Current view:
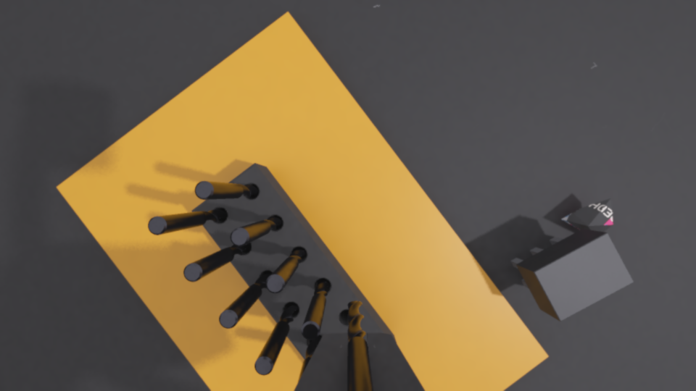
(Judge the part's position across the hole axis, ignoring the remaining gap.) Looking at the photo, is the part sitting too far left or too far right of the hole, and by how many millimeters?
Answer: Too far right, 4 mm
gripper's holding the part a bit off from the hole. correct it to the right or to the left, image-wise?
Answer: to the left
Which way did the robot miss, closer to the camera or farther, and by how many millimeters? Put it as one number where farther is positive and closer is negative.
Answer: -12 mm
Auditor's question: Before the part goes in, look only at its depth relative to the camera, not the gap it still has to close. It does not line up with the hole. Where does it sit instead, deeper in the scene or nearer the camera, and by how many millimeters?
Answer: Nearer the camera, 12 mm
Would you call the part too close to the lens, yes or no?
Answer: Yes
